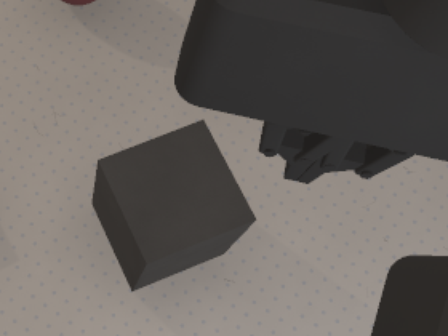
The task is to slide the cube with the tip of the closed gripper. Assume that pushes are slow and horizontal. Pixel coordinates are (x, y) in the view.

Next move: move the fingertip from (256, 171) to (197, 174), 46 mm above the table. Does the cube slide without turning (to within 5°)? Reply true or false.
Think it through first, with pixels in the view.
In the view, it goes mostly left.
The center of mass is at (165, 210). Projected to the push's height, it's at (169, 202).
The push's line passes above the center of mass.
Pushing left, above the center of mass, turns it counterclockwise.
Answer: false
